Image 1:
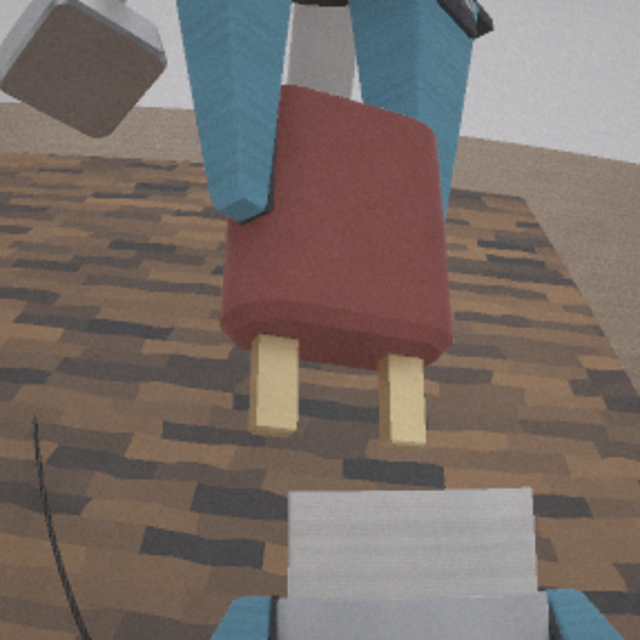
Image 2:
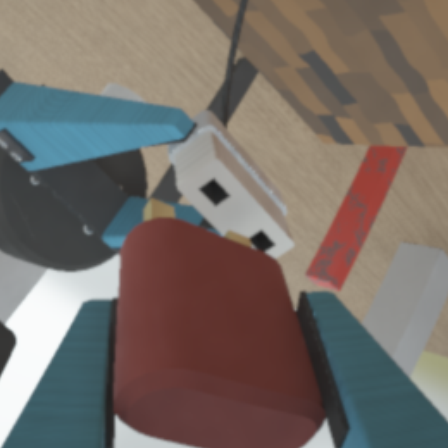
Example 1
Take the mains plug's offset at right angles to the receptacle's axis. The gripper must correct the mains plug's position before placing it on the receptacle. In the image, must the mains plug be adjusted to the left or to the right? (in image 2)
To the right

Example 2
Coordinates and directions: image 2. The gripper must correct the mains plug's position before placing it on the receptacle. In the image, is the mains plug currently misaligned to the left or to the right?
To the left

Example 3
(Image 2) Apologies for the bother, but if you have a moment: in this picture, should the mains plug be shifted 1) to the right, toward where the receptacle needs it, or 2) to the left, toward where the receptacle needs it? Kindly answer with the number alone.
1

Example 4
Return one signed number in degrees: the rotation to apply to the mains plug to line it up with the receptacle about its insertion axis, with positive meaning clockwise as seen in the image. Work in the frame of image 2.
22.9

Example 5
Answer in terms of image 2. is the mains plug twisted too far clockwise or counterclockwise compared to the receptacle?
counterclockwise

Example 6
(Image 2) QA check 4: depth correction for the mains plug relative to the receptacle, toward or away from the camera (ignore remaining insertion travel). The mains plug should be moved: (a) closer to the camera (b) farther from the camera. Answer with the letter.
b

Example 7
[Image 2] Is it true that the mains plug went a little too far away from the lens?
No

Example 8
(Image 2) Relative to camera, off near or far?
Near

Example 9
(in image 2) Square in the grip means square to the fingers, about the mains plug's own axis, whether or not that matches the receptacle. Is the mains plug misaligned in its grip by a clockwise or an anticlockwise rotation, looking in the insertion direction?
Clockwise

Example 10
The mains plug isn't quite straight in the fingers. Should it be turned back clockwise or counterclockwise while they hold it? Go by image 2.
It should be turned back counterclockwise, 27.4 degrees.
